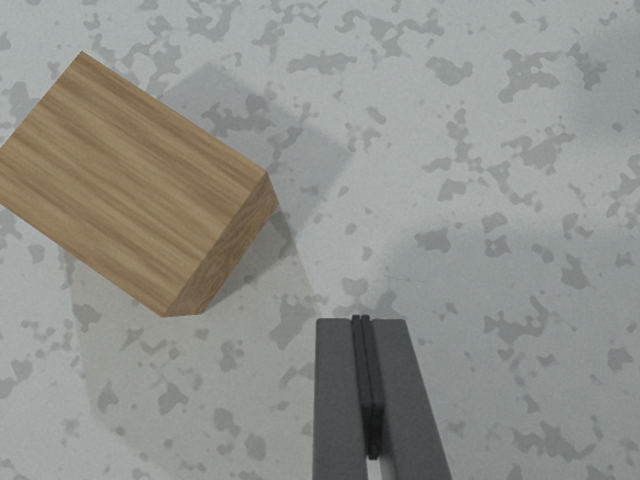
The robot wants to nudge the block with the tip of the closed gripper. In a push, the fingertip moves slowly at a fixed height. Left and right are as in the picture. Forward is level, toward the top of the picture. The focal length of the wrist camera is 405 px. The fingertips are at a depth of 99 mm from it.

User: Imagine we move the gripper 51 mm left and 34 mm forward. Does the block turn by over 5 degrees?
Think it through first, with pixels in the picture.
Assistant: The push goes from (358, 339) to (159, 203).
In the picture, it goes mostly left.
The center of mass is at (147, 194). Projected to the push's height, it's at (132, 185).
The push's line passes through the center of mass.
Pushing left, through the center of mass, slides it with almost no turn.
Answer: No
